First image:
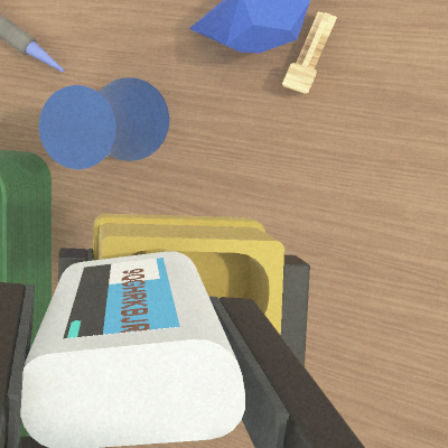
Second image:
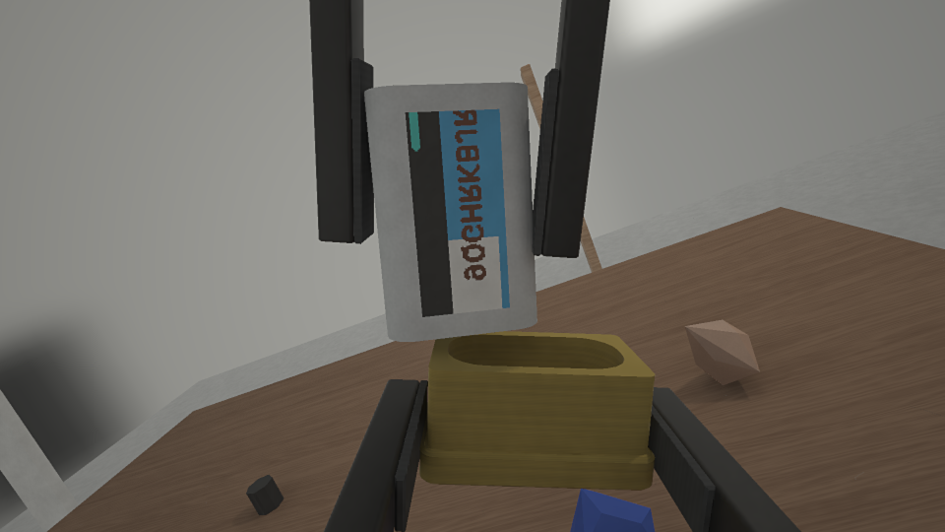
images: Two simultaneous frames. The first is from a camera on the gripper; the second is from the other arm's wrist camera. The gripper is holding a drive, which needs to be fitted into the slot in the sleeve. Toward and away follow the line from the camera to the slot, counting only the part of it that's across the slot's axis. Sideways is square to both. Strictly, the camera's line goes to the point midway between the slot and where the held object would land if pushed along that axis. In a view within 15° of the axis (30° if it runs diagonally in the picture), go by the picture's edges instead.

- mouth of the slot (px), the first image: [191, 290]
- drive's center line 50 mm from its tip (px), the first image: [127, 394]
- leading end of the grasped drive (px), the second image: [462, 325]
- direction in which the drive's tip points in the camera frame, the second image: [0.06, 0.98, 0.16]
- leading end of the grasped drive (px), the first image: [128, 287]
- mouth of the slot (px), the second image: [534, 350]
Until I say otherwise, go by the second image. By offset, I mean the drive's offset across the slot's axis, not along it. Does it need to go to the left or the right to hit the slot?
right
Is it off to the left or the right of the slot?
left
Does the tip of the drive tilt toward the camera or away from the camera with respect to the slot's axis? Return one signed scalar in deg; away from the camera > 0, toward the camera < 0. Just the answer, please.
1
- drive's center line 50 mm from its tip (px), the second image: [446, 94]
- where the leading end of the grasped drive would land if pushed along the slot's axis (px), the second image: [462, 344]
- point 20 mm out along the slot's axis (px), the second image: [539, 261]
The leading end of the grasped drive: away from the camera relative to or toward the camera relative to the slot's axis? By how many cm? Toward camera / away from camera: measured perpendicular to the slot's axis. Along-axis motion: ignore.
away, 0.09 cm
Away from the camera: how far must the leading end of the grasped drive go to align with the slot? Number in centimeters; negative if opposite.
-0.09
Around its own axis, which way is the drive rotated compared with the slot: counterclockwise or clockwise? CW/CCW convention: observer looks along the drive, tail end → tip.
counterclockwise
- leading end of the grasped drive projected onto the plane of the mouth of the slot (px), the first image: [126, 281]
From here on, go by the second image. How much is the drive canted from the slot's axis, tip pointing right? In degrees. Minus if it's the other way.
5
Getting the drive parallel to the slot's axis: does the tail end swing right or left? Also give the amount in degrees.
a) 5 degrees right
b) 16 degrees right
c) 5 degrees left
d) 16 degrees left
a
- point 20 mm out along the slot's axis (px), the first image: [211, 321]
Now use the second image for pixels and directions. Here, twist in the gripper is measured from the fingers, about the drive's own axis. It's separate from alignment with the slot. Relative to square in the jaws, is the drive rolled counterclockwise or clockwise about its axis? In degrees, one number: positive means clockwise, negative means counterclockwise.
-13
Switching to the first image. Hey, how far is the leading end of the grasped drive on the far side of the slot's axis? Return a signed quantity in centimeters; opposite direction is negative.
-0.90
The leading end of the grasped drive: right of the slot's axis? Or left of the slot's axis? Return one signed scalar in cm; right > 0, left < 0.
-1.36
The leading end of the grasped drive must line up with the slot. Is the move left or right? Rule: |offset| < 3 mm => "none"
right
